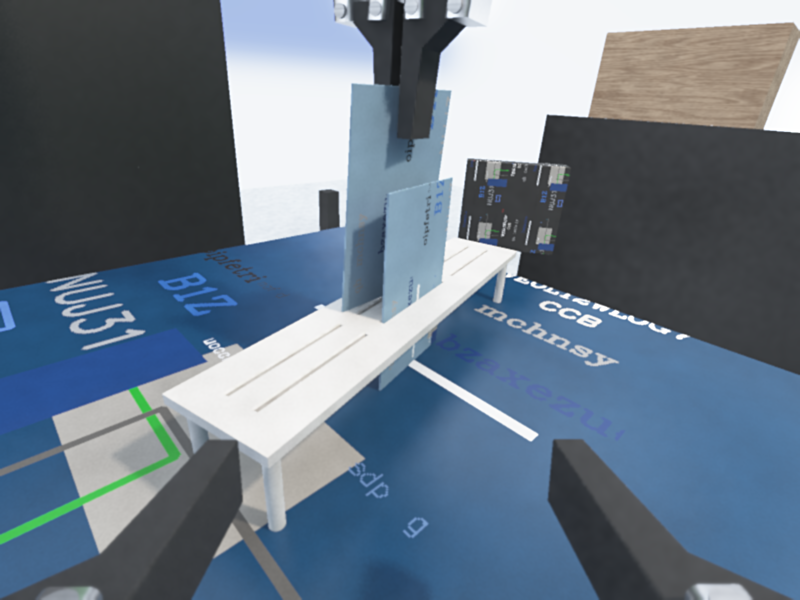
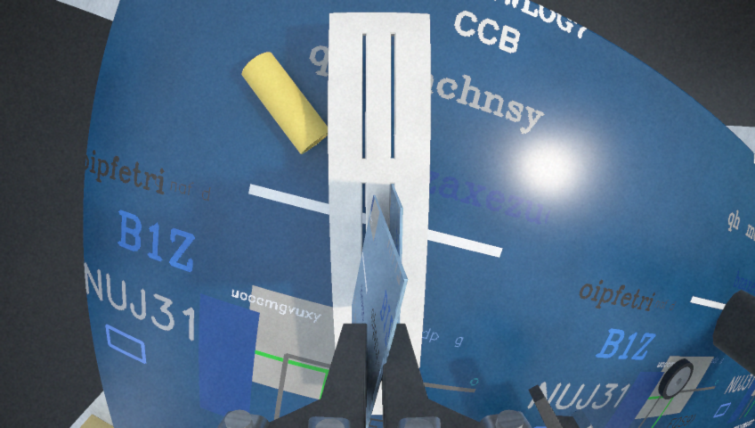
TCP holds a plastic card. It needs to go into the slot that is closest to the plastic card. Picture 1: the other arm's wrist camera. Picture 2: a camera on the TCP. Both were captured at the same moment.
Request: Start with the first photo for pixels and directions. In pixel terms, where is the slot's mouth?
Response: [392, 292]

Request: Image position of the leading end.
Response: [386, 294]

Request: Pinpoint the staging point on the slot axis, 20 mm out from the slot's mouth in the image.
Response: [394, 252]

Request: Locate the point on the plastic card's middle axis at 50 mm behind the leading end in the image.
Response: [397, 185]

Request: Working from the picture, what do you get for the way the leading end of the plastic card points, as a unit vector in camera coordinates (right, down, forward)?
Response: [-0.10, 0.87, 0.48]

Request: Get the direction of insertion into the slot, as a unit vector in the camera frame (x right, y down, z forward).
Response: [-0.06, 0.90, 0.43]

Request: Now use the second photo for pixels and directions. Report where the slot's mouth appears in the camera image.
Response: [364, 245]

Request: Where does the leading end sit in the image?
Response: [362, 253]

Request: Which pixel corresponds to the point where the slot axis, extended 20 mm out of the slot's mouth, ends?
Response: [362, 260]

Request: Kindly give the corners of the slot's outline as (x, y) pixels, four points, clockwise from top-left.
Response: [361, 185], [365, 185], [366, 299], [362, 299]

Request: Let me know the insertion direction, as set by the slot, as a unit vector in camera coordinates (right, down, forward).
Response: [-0.01, -0.21, 0.98]

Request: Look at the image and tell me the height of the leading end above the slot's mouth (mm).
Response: 0.5 mm

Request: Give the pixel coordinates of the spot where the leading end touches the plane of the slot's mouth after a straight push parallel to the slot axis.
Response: [362, 253]

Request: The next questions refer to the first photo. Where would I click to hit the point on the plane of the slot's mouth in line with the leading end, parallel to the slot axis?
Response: [386, 295]

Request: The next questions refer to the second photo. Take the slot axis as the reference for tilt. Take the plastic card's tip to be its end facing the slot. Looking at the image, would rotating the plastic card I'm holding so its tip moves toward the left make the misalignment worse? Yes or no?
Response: Yes

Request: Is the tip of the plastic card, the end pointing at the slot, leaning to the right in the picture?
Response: No

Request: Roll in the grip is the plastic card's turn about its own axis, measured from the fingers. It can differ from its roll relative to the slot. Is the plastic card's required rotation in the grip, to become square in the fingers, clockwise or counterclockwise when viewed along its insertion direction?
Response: Counterclockwise

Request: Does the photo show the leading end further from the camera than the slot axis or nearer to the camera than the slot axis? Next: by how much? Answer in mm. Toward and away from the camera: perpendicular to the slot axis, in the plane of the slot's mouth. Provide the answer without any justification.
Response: further, 3.9 mm

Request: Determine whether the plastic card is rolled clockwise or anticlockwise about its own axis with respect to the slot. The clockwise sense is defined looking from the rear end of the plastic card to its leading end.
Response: clockwise

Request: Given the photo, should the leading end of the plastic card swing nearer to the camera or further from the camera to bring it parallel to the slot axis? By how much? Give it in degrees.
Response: further, 1 degree

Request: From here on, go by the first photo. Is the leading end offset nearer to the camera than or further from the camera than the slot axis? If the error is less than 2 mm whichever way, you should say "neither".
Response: nearer

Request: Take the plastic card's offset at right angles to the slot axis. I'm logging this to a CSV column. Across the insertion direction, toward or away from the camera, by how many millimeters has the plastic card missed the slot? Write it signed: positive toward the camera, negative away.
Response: 3.0

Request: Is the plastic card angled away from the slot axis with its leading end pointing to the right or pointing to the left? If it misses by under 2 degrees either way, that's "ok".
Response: left

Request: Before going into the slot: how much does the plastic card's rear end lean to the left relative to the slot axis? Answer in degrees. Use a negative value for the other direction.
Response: -3
